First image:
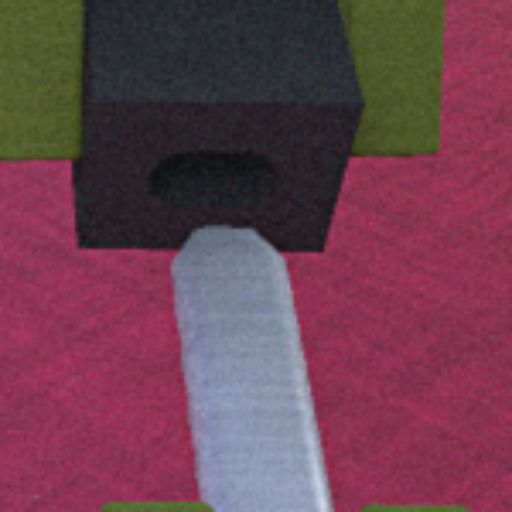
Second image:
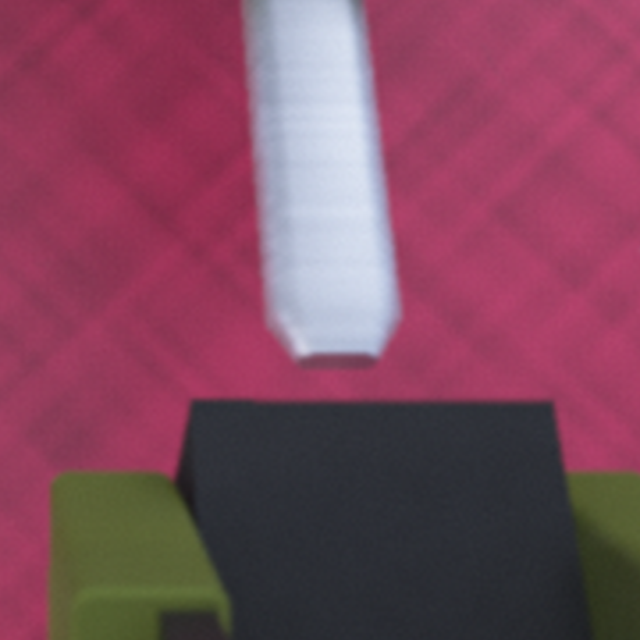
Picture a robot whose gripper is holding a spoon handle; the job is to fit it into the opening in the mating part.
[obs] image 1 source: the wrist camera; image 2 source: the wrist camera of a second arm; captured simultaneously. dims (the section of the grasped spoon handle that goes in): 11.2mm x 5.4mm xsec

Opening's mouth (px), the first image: (214, 180)
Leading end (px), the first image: (223, 239)
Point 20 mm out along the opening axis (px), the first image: (237, 323)
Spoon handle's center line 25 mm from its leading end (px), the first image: (255, 437)
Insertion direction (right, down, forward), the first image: [0.00, -0.75, 0.66]
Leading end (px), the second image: (337, 361)
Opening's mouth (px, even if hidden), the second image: (347, 457)
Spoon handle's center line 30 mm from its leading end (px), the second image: (308, 68)
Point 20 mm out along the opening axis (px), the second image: (326, 243)
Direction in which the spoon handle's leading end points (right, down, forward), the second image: [-0.02, 0.88, -0.47]
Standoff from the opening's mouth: 9 mm
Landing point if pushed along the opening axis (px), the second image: (347, 457)
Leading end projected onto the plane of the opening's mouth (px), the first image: (214, 180)

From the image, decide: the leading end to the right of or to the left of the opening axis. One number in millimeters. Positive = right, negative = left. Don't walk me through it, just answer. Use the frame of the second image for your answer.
0
